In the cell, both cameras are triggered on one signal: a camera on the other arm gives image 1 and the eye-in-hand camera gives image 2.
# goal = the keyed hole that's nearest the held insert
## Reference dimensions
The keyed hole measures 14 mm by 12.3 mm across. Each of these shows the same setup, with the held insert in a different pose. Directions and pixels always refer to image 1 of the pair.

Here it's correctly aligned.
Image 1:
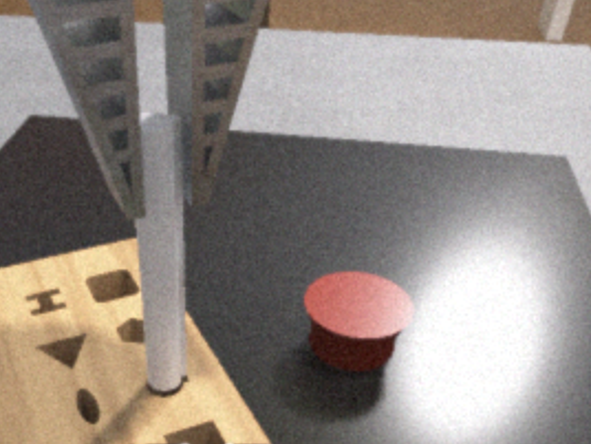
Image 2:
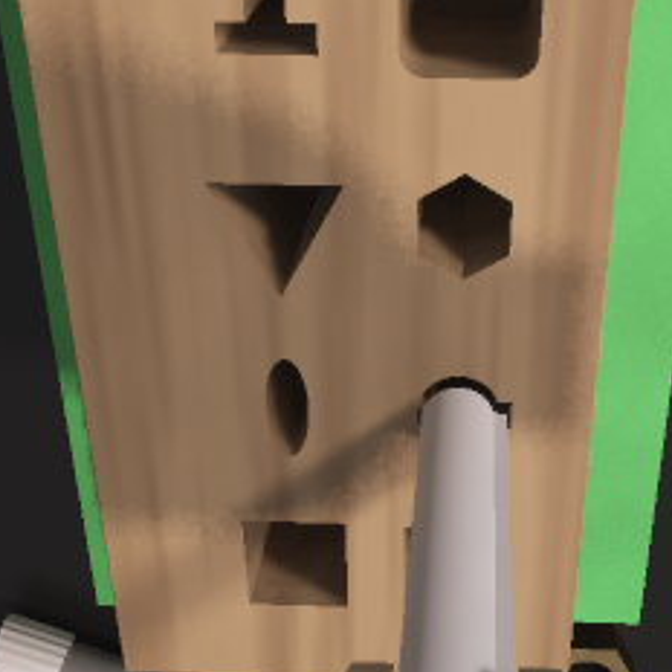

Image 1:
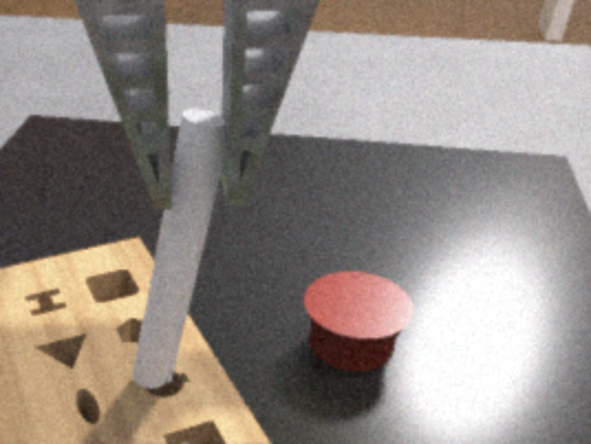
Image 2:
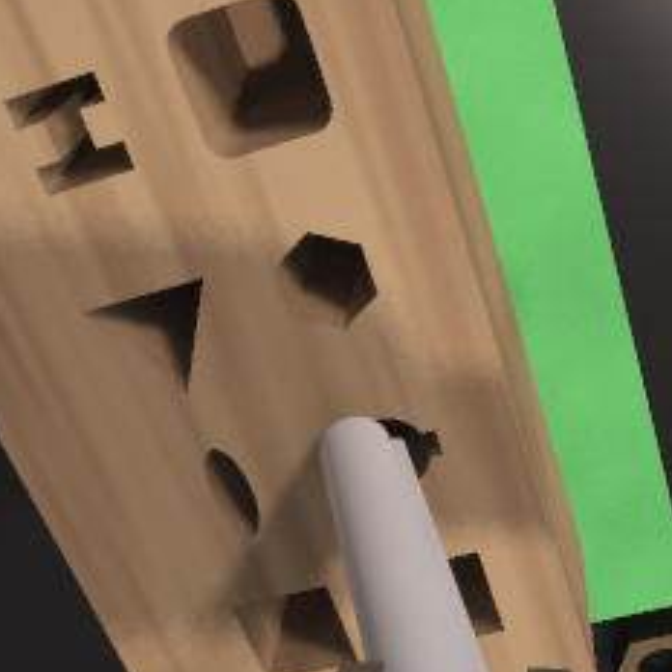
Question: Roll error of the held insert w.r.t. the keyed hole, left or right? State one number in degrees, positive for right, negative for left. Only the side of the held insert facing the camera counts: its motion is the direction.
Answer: -18
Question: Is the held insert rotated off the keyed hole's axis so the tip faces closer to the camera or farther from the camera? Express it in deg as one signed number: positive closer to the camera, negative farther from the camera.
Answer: +3
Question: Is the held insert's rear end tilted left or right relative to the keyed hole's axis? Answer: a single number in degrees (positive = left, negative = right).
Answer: -12
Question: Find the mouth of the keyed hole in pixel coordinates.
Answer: (164, 383)
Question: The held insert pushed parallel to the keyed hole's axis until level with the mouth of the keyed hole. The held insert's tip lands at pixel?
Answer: (149, 380)

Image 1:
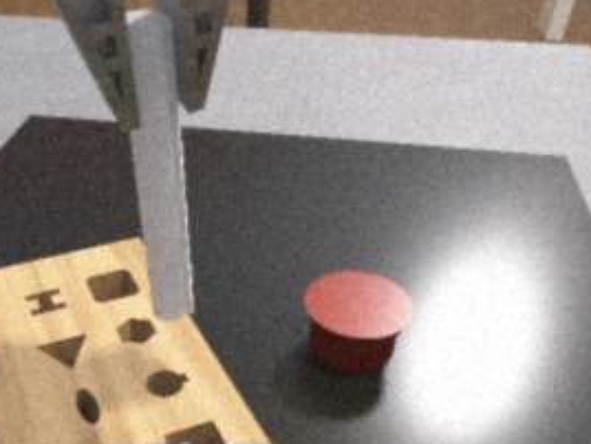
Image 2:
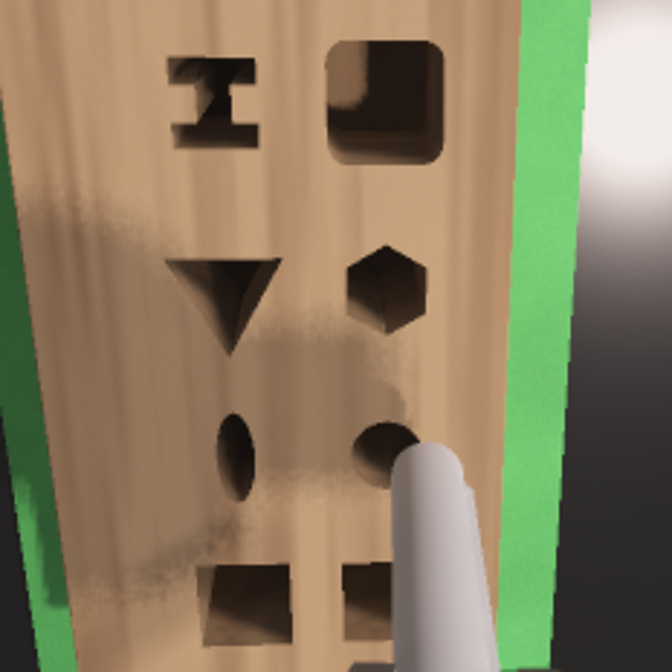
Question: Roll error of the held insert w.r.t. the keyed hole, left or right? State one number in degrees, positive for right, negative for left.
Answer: -29
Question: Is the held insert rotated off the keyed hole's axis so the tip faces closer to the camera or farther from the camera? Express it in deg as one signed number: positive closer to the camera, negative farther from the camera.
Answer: -1
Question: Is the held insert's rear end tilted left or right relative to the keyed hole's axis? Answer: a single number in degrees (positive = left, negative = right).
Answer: +3
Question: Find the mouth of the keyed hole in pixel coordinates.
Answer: (164, 383)
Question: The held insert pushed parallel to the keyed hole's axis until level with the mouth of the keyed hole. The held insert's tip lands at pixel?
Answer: (172, 366)
